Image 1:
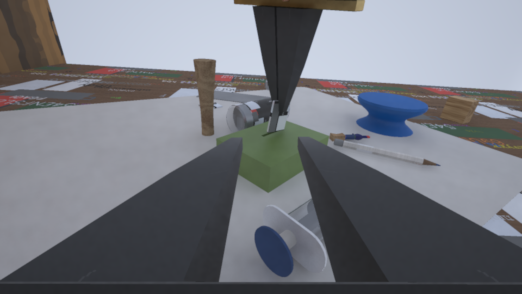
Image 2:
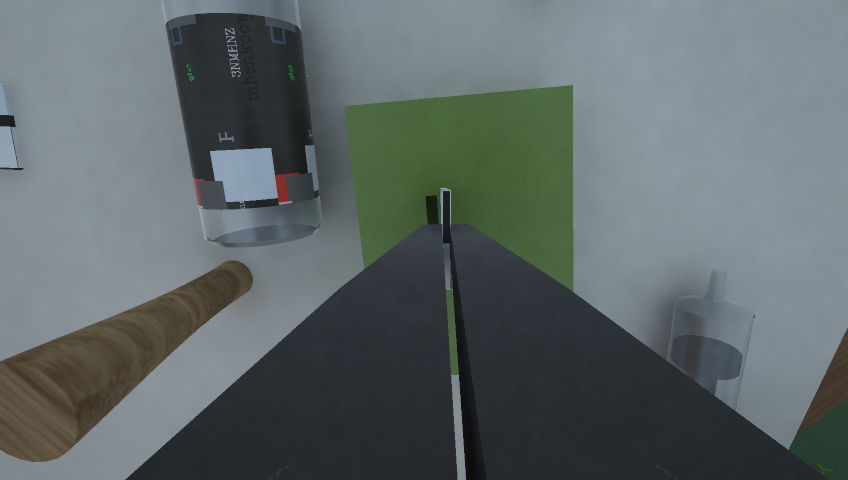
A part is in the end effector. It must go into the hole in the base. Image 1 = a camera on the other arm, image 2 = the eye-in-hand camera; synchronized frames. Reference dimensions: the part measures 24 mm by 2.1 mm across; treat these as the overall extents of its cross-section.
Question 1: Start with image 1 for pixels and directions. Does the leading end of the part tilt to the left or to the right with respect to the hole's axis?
left

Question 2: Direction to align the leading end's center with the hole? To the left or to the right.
left

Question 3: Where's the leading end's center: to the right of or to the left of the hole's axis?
right

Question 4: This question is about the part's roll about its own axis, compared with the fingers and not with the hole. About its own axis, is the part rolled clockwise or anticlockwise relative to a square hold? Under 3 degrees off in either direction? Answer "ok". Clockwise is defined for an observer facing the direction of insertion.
ok

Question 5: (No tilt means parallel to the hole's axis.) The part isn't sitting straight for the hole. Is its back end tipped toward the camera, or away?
Away

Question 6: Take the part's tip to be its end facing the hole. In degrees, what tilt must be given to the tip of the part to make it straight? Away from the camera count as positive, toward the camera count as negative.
+2°

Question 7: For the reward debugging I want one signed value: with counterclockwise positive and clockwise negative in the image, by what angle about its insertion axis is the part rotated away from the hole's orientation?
-4°

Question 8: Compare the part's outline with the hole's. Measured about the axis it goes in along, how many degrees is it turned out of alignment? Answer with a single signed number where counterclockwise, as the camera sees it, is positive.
-4 degrees
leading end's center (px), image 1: (275, 131)
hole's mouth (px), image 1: (270, 132)
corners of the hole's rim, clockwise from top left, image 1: (261, 135), (277, 129), (279, 130), (263, 136)
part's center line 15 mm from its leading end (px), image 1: (278, 117)
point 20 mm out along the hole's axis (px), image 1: (272, 114)
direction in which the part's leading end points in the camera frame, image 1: [-0.17, 0.90, 0.41]
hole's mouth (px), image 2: (434, 234)
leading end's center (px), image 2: (444, 226)
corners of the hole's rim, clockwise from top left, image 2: (425, 196), (436, 195), (442, 272), (431, 272)
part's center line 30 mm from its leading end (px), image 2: (446, 239)
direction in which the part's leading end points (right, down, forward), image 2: [0.02, -0.13, 0.99]
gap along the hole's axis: 2 mm
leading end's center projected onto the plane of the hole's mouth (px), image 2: (444, 224)
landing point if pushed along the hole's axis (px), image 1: (275, 133)
